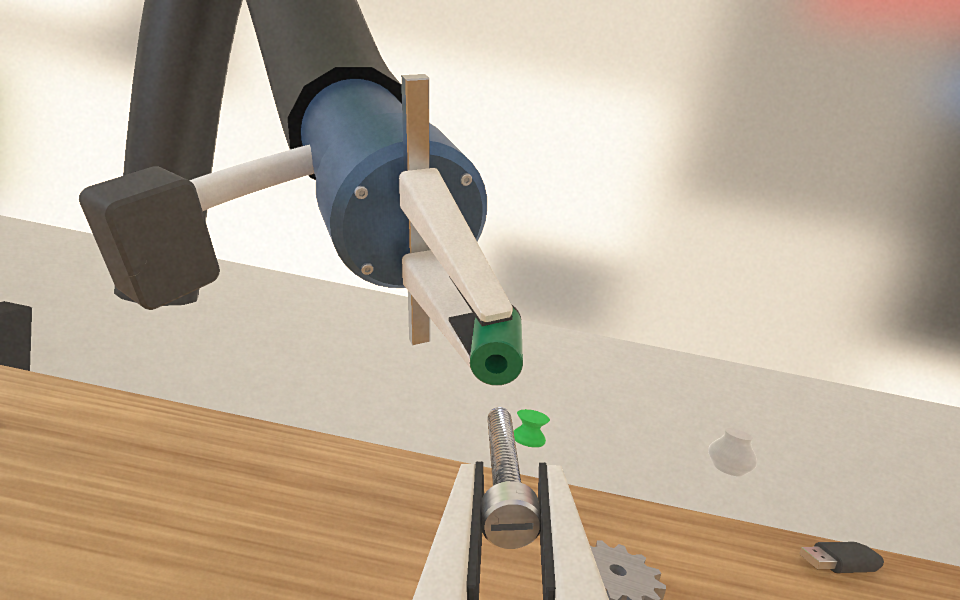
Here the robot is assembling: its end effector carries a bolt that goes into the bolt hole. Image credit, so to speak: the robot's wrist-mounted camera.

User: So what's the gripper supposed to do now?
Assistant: Swing the bolt's tail end 4° left and 6° to the far side, pivoting on its tip. Move the bolt 1.3 mm left. Then push it straight in.
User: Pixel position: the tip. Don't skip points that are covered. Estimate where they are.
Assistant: [499, 416]
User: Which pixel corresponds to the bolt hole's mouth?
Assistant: [496, 364]
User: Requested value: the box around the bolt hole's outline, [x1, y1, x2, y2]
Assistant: [484, 354, 507, 373]
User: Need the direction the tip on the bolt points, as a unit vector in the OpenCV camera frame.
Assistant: [-0.03, -0.34, 0.94]
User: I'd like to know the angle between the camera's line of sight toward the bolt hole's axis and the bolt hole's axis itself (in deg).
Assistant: 32°
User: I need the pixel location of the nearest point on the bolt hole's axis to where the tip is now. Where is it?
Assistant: [493, 416]
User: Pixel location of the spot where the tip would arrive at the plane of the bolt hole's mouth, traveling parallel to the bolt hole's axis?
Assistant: [500, 364]
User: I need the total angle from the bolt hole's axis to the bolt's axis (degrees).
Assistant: 8°
